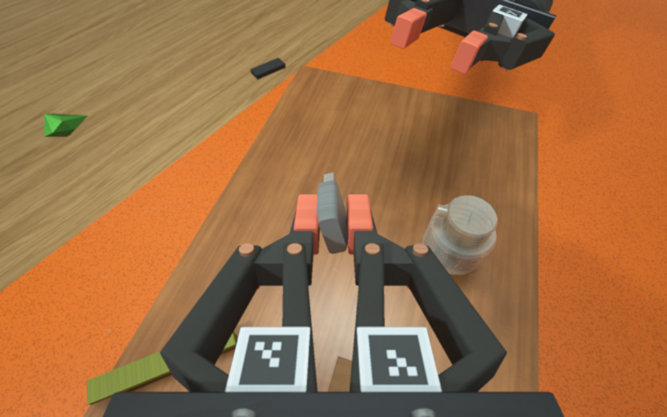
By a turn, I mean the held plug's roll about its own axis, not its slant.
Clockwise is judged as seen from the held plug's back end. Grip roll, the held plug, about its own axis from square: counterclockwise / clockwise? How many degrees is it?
counterclockwise, 15 degrees
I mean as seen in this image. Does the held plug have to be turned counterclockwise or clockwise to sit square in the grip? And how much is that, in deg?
clockwise, 15 degrees
